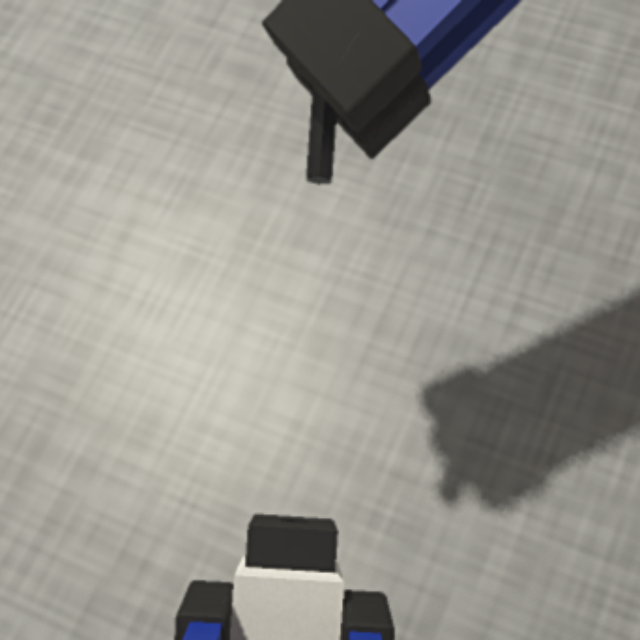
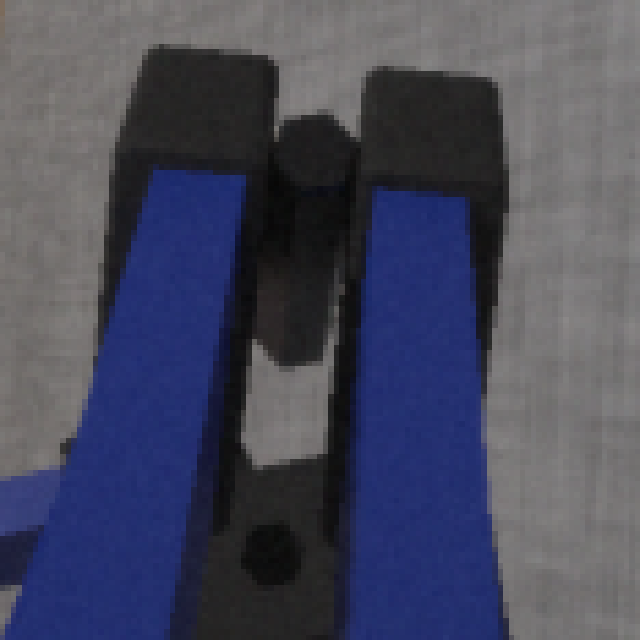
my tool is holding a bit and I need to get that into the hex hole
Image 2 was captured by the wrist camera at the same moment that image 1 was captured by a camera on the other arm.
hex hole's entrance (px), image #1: (293, 520)
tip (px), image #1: (318, 180)
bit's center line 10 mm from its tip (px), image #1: (323, 123)
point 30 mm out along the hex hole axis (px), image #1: (306, 352)
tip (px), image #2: (294, 333)
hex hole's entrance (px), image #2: (272, 554)
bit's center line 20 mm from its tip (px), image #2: (306, 224)
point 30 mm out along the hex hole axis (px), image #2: (282, 459)
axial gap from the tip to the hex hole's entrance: 60.2 mm
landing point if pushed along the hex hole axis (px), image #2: (271, 554)
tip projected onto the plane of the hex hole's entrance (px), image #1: (293, 520)
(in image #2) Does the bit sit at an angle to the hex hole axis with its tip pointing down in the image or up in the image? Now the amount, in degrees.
0 degrees
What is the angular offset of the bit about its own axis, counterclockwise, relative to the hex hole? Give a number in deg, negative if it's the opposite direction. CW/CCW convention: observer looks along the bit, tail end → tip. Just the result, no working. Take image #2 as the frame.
0
